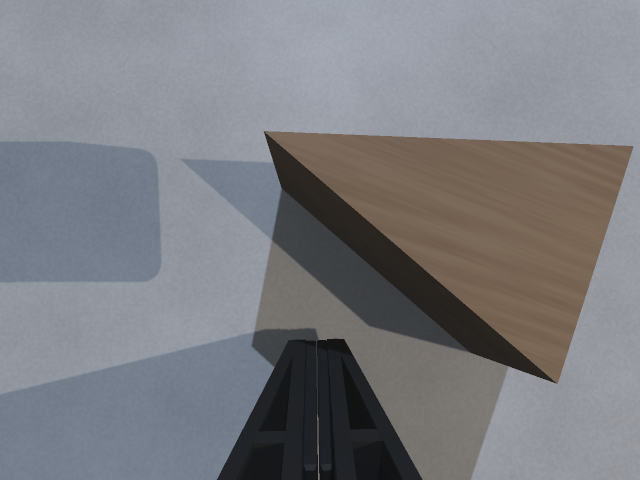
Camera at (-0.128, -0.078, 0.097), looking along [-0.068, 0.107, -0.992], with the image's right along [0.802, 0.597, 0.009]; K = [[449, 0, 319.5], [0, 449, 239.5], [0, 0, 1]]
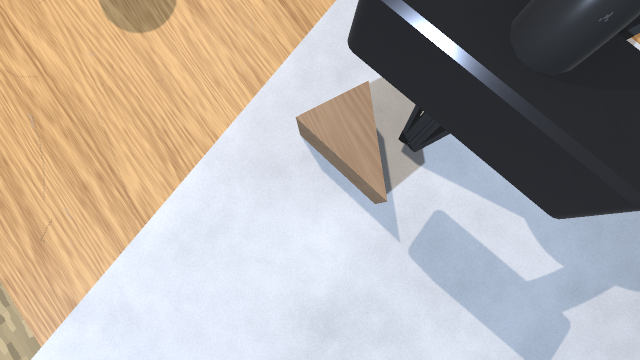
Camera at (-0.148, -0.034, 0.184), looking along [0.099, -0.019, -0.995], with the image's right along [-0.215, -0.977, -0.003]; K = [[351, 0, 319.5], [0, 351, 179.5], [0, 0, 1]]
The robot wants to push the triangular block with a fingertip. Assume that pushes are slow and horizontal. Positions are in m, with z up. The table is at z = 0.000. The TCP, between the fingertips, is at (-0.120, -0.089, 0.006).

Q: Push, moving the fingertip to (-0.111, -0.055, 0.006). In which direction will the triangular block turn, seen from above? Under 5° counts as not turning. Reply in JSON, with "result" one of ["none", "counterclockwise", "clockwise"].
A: {"result": "counterclockwise"}
